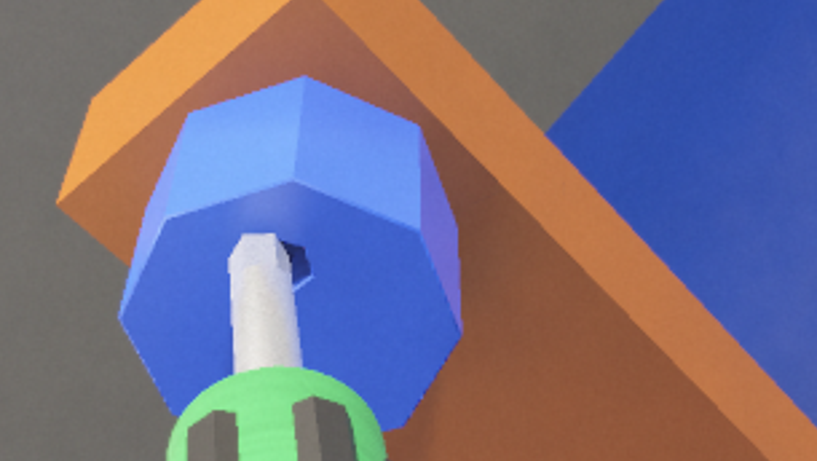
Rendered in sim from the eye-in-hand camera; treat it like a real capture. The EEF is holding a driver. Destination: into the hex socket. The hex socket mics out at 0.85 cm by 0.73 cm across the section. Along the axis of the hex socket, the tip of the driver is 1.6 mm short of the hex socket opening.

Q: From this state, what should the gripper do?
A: Swing the driver's tail end 6° to the left and 7° away from the viewer, pivoting on its tip. Turn it 16° clockwise, as seen from its tail end. Shift the driver 3 mm to the right and 2 mm away from the viewer. Then guide it straight in.
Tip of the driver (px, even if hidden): (258, 255)
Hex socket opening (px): (280, 267)
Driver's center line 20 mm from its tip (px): (265, 331)
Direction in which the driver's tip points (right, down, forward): [-0.09, -0.53, 0.84]
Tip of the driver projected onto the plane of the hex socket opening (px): (259, 249)
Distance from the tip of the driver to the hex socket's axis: 4 mm
